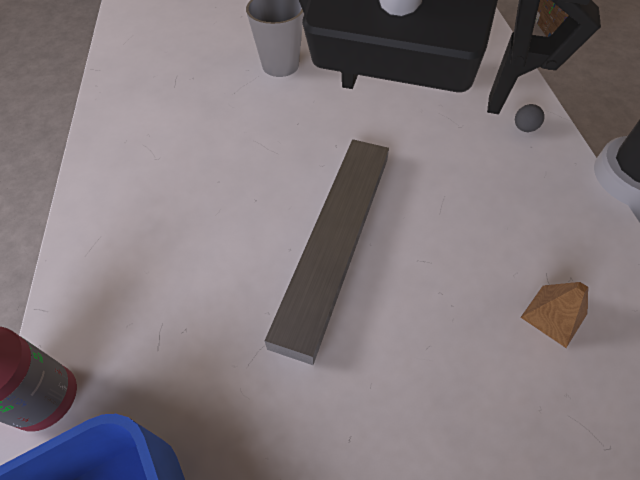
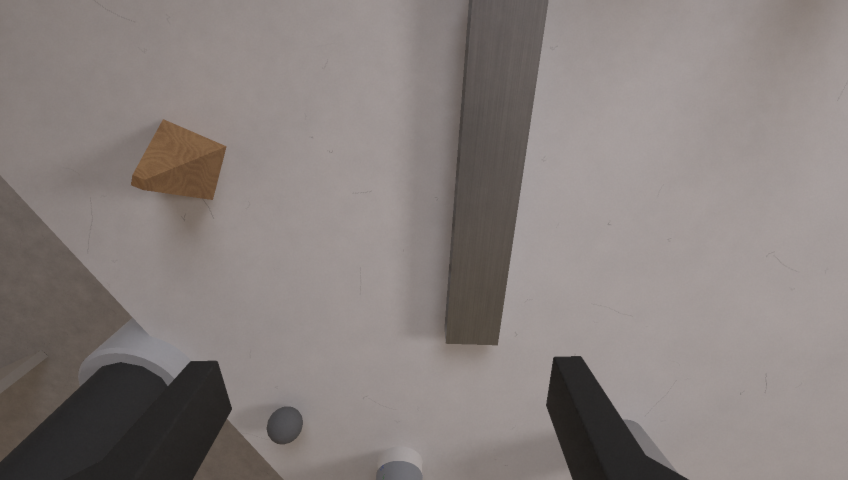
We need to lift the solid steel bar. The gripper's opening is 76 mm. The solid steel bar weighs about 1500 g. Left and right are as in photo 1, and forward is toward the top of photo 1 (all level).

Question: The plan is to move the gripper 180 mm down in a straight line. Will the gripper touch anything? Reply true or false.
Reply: true
